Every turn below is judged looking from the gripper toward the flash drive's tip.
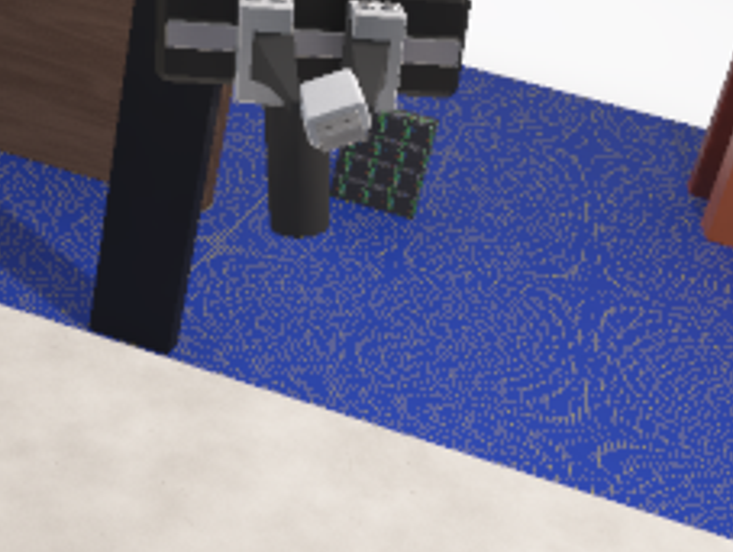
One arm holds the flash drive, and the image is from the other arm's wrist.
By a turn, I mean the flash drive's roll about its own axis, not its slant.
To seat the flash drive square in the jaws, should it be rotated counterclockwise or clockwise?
counterclockwise
